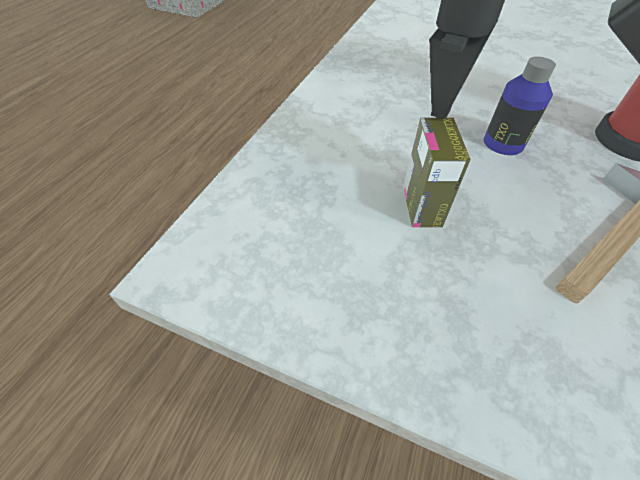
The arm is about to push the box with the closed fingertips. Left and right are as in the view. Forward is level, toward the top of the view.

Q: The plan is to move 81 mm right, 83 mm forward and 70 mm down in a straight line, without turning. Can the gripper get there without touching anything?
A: No.
